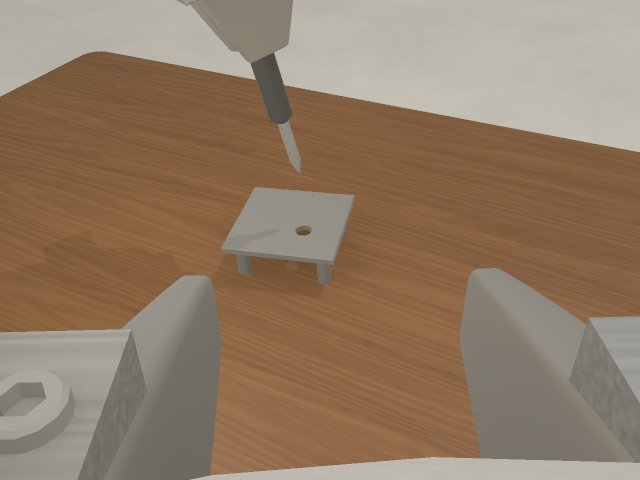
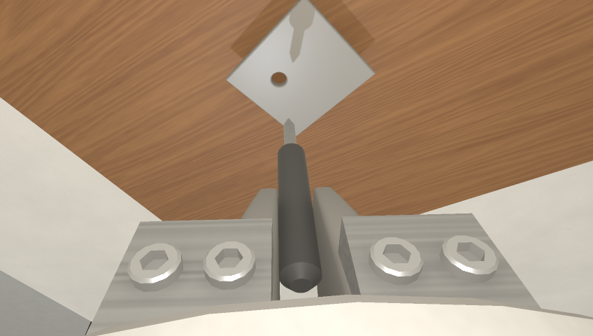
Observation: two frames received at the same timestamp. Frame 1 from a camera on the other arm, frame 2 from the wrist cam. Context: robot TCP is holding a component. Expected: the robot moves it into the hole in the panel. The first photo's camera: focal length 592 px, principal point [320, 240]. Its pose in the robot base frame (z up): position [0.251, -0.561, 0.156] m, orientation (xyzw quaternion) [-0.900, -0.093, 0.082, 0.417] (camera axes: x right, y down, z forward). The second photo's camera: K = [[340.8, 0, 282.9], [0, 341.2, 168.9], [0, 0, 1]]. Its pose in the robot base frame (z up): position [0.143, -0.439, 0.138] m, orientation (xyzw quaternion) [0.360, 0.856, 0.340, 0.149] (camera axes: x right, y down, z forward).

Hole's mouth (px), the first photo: [303, 229]
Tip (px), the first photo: [299, 173]
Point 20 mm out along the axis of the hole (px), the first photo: [298, 186]
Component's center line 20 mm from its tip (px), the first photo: [284, 127]
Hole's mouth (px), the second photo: [278, 79]
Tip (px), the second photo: [288, 119]
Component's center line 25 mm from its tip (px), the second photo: [291, 156]
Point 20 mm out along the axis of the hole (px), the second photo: [277, 108]
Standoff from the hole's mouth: 22.7 mm
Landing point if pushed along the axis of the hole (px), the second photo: [288, 86]
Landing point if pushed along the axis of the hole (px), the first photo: [304, 222]

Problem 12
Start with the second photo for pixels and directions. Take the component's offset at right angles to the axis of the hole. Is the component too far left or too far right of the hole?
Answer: right

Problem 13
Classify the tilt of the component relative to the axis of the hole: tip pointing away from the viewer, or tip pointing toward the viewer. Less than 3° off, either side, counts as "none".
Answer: Away

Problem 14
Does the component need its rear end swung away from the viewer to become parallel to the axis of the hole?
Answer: Yes

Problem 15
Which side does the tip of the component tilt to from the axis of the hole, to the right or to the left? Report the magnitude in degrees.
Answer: 2° left

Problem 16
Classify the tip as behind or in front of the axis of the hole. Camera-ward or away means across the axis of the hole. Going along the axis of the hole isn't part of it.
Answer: Behind
